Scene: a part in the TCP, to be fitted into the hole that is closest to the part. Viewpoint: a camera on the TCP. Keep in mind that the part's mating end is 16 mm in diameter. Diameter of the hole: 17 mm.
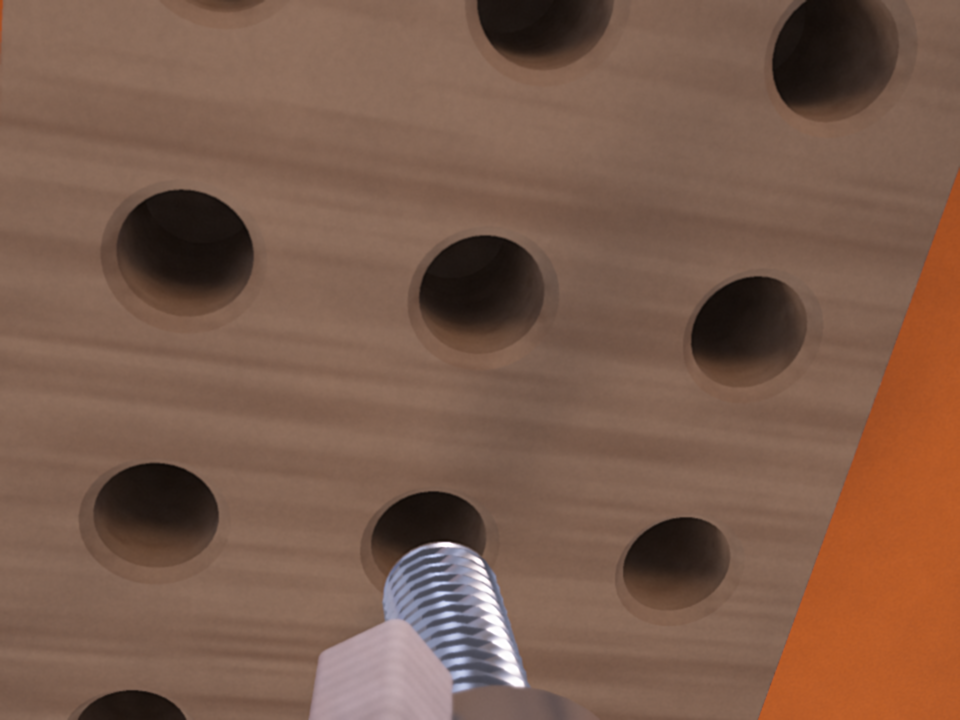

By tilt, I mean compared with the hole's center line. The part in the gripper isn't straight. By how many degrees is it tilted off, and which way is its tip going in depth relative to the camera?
6°, tip away from the camera
